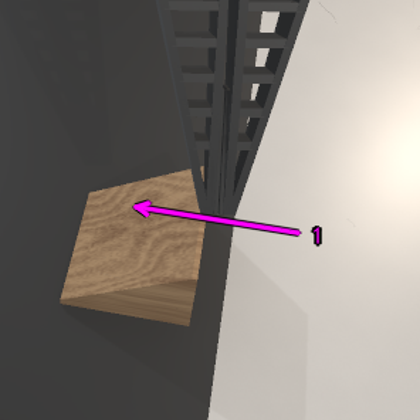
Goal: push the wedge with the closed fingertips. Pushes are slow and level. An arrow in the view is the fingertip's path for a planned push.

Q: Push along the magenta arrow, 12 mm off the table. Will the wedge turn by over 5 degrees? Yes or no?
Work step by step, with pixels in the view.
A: The push goes from (298, 232) to (136, 206).
In the view, it goes mostly left.
The center of mass is at (154, 244).
The push's line passes above the center of mass.
Pushing left, above the center of mass, turns it counterclockwise.
Answer: Yes
